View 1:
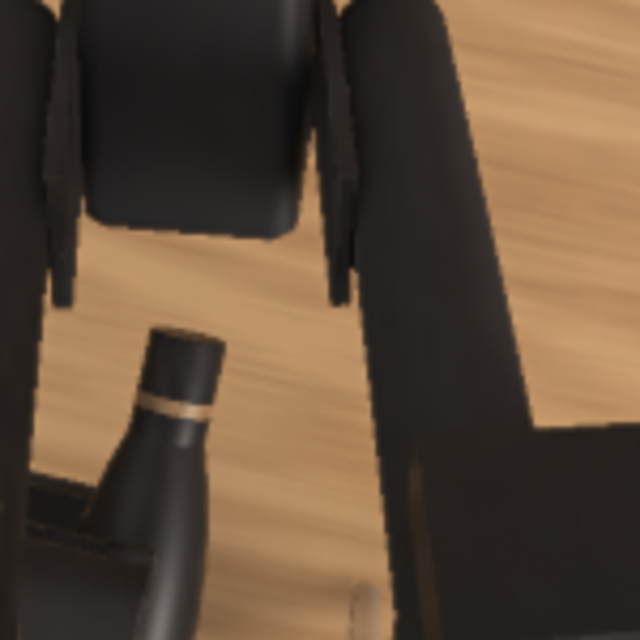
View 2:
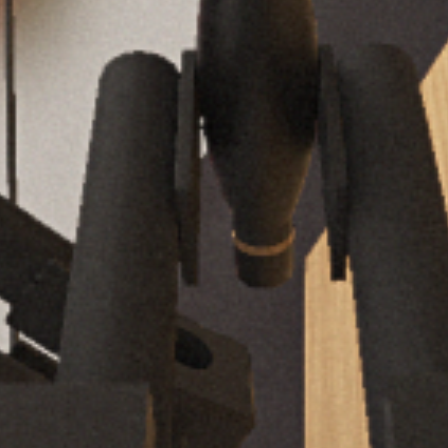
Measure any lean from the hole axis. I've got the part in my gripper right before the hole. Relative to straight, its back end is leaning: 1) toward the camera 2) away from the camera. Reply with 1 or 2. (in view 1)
1

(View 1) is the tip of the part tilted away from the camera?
yes

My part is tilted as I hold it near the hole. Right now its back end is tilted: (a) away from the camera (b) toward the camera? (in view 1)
b

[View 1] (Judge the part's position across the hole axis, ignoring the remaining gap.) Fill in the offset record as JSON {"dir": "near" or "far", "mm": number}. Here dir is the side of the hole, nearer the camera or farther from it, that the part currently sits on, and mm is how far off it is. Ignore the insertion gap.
{"dir": "far", "mm": 3}

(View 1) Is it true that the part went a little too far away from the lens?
Yes

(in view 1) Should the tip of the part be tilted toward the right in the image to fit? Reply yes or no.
no

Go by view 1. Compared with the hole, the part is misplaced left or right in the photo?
Left

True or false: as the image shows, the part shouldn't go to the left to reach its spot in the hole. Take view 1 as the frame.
True
